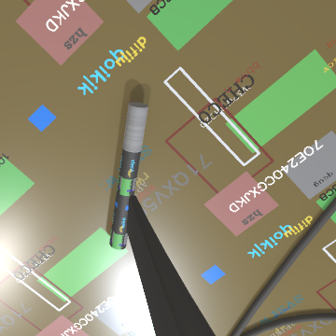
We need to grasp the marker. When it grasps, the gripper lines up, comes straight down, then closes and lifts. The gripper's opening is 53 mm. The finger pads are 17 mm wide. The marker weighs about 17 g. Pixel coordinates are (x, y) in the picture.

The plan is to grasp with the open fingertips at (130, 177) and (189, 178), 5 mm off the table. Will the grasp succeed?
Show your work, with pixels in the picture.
Way in: a finger hits the marker at (131, 177).
Answer: No.
